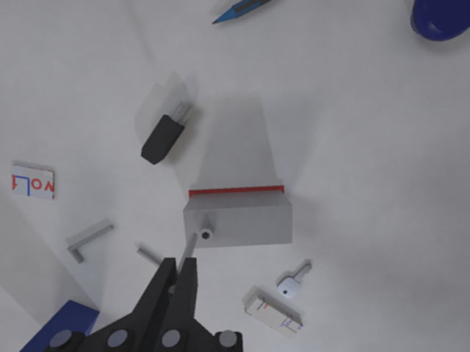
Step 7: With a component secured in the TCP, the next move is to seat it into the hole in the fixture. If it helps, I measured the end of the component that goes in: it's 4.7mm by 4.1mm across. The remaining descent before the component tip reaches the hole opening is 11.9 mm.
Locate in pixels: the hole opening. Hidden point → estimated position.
(205, 235)

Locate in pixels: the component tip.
(194, 235)

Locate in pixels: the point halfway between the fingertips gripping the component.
(181, 271)

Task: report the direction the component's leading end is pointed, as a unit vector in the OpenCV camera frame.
[0.00, -0.28, 0.96]

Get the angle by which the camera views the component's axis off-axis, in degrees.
33°

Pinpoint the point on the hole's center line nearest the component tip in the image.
(203, 245)

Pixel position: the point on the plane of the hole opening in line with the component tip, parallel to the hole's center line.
(197, 226)

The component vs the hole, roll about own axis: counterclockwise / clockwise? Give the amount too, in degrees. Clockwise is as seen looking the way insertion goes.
Can't tell exactly from this view: probably between 11° clockwise and 24° counterclockwise. A closer look or another angle would help.

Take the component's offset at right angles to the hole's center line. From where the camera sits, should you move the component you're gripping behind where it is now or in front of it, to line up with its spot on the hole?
Behind

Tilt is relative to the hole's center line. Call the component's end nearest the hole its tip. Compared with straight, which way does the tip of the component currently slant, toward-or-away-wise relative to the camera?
Toward the camera

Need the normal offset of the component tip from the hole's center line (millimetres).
8.1 mm
